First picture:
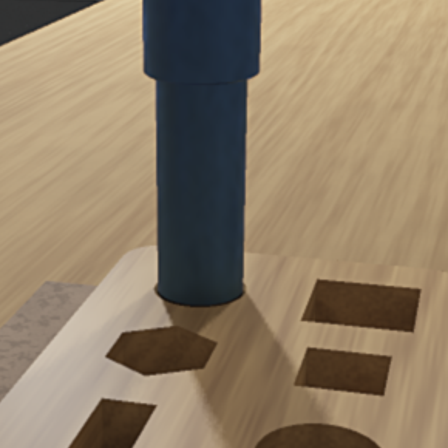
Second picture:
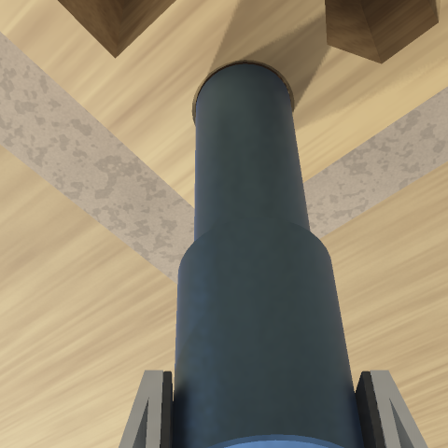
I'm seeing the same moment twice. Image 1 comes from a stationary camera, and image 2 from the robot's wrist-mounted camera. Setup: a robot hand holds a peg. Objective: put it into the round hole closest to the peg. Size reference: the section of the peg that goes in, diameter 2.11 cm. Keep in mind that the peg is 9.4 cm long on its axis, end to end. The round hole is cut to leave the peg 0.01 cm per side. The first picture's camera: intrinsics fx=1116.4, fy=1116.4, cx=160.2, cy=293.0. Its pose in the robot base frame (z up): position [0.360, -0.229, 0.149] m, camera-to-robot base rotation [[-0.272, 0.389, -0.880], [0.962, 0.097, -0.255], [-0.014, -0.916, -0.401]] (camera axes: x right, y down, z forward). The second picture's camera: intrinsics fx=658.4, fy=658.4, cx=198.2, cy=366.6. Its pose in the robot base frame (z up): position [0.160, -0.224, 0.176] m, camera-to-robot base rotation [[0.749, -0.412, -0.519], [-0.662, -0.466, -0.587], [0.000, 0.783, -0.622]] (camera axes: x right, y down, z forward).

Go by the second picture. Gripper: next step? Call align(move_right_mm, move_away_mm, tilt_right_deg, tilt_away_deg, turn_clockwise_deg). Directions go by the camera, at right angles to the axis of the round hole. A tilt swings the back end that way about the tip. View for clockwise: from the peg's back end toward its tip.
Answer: align(0.0, 0.1, 0, 0, 0)
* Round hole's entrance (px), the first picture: [200, 288]
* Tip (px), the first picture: [200, 287]
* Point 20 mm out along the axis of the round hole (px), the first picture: [200, 211]
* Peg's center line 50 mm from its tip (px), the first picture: [201, 85]
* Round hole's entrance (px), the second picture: [243, 110]
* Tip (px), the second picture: [243, 110]
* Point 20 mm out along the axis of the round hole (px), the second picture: [247, 163]
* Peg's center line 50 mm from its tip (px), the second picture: [253, 264]
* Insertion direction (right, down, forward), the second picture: [0.00, -0.78, 0.62]
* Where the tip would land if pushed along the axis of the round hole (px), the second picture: [243, 109]
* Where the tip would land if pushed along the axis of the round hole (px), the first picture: [200, 288]
